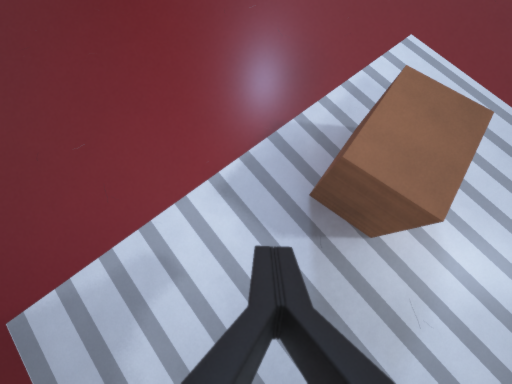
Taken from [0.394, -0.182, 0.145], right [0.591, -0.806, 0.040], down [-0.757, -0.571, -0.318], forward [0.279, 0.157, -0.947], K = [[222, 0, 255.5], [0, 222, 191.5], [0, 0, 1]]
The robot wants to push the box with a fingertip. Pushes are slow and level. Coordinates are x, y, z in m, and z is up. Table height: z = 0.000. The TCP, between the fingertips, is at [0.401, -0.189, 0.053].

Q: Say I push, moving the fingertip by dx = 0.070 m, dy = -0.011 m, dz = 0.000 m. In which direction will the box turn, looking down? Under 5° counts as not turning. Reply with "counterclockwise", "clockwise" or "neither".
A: clockwise
